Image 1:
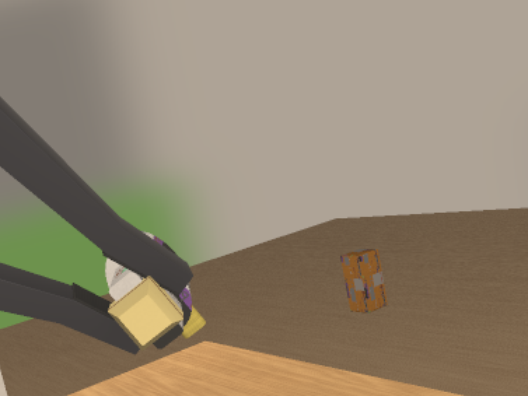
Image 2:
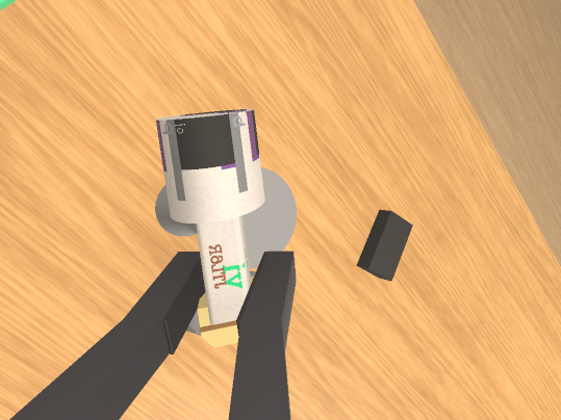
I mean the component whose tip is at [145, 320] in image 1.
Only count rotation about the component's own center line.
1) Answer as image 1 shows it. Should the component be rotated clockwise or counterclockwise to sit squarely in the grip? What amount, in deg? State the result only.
Counterclockwise, 16°
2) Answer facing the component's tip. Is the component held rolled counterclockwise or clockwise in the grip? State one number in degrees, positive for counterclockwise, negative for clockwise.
-16
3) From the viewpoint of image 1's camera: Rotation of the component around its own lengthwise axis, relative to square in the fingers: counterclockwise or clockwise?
Clockwise
